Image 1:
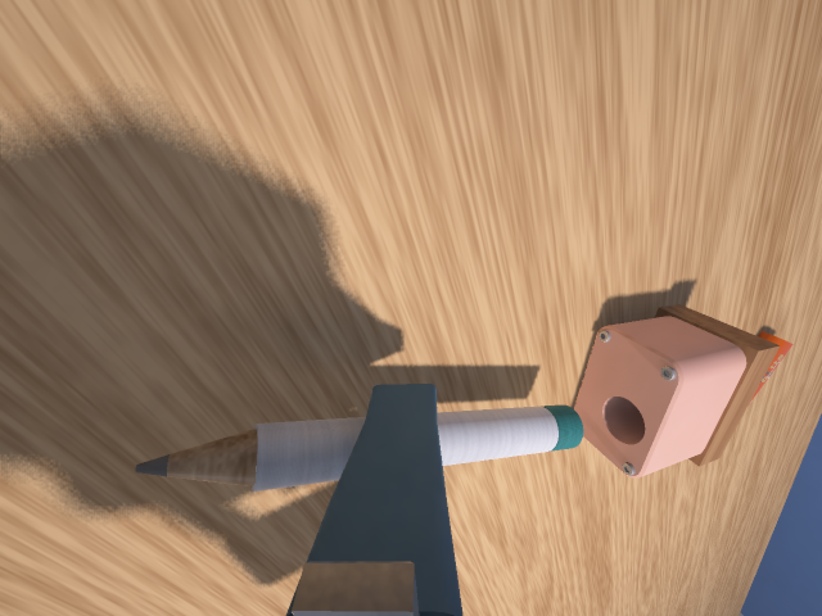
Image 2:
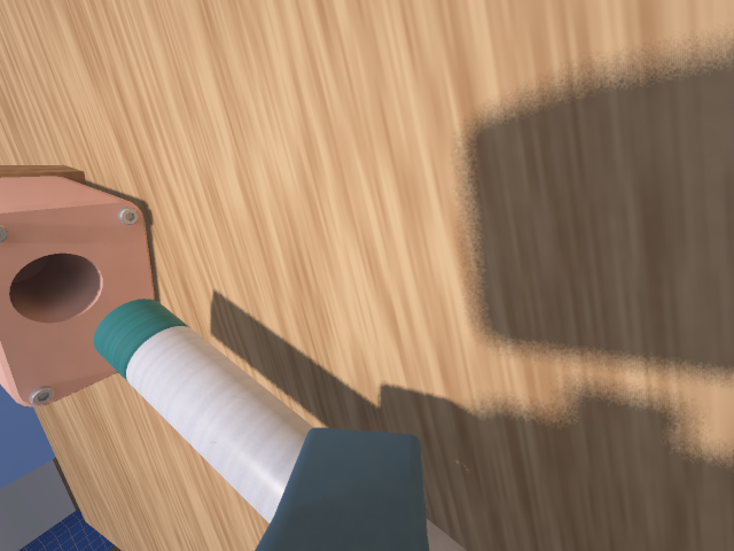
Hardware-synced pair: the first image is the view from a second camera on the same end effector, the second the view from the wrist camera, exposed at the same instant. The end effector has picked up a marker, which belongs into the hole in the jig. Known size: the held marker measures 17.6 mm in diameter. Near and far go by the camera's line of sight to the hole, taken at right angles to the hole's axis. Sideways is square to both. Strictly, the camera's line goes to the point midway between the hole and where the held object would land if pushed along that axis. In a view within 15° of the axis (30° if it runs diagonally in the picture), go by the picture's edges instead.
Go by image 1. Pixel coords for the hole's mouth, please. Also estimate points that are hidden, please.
[622, 420]
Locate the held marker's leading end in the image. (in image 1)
[567, 426]
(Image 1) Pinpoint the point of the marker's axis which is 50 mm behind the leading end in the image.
[469, 435]
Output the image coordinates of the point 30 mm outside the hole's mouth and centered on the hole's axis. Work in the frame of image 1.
[571, 435]
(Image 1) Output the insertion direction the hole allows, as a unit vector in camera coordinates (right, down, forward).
[0.92, -0.10, 0.38]
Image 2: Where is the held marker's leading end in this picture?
[130, 326]
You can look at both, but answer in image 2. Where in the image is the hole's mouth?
[60, 288]
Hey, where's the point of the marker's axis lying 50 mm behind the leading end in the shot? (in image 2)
[265, 447]
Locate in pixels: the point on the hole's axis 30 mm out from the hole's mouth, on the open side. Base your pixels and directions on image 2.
[115, 325]
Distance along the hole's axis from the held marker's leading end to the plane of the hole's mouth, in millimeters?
29.6 mm
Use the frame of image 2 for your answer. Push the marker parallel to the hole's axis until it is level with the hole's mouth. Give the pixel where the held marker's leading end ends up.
[76, 290]
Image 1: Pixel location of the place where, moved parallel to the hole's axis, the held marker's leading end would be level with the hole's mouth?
[617, 411]
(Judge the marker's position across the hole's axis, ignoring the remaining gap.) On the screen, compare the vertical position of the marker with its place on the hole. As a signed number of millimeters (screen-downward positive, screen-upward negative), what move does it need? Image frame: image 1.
+3.9 mm
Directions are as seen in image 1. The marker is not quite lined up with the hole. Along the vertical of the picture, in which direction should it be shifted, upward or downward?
Downward
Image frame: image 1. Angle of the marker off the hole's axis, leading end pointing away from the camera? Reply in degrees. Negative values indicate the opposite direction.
8
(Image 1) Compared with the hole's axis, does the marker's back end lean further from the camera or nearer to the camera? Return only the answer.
nearer
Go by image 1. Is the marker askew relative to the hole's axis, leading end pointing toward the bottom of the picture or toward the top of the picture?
down
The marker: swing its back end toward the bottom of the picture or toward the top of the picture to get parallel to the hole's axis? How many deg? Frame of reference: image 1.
down, 7°
